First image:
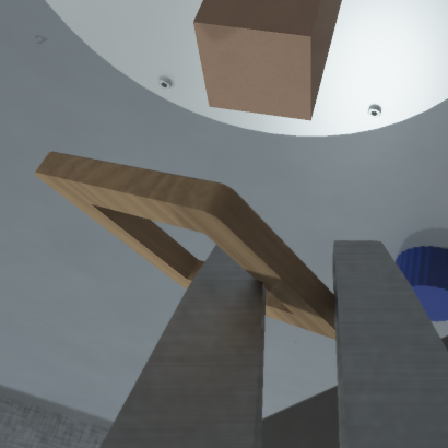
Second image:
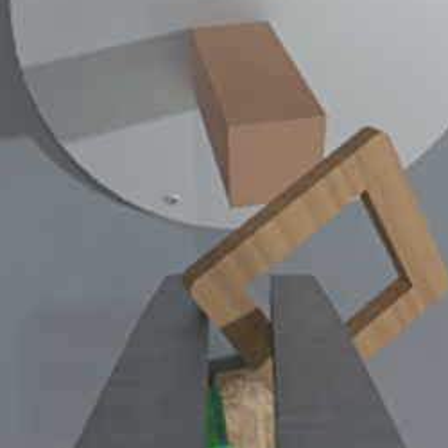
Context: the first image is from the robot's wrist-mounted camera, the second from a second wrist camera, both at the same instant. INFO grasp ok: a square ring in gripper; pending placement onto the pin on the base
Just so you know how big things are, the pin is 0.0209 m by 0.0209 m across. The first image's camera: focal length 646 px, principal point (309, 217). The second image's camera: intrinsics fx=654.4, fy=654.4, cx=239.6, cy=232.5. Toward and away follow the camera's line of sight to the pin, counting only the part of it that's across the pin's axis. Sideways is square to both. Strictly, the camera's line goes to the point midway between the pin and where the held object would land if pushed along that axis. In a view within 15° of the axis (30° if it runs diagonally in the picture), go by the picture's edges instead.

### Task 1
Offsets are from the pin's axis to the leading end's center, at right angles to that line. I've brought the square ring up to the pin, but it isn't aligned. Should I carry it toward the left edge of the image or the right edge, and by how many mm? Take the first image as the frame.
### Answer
The left edge, 1.0 mm
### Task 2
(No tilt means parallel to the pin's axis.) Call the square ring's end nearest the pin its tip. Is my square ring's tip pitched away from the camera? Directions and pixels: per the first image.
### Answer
No.
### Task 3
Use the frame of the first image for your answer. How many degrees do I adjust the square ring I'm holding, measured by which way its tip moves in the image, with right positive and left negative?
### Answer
-11°
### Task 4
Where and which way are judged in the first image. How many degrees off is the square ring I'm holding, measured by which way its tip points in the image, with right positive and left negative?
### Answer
11°
